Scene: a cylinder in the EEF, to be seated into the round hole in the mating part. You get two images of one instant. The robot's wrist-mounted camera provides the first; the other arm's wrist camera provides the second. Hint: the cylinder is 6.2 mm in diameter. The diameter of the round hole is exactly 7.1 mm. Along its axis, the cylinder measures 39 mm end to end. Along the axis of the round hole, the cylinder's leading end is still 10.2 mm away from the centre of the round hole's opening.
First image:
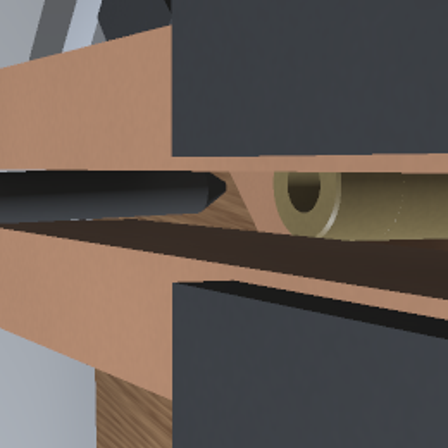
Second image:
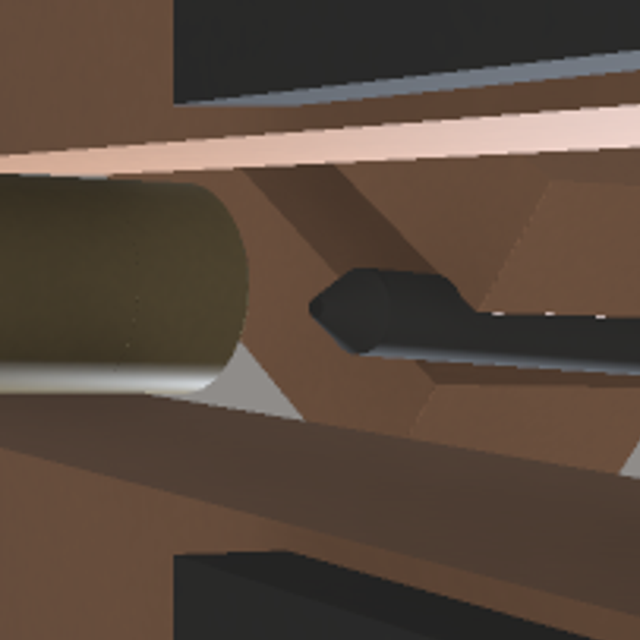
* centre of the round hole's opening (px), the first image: (303, 184)
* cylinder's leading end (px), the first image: (223, 187)
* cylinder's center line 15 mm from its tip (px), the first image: (111, 192)
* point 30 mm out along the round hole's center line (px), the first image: (80, 187)
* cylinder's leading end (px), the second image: (316, 307)
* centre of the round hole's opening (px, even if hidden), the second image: (185, 288)
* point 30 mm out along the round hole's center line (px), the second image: (522, 298)
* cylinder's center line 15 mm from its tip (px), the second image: (483, 321)
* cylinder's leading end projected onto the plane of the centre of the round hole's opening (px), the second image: (195, 304)
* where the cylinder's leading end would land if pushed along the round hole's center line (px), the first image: (296, 186)

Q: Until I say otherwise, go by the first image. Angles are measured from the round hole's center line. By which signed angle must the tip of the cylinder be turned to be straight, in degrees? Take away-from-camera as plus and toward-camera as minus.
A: +2°

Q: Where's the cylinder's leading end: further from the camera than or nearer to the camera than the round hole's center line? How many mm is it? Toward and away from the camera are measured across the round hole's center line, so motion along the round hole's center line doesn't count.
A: 1.6 mm further

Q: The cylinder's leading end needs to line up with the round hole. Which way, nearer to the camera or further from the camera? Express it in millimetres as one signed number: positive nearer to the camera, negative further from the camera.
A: +1.6

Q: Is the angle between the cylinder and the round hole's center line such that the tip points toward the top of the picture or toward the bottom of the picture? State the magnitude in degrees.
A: 2° up

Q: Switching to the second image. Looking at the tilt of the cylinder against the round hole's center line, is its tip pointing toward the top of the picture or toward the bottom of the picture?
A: up

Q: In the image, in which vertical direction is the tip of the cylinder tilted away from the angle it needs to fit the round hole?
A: Up
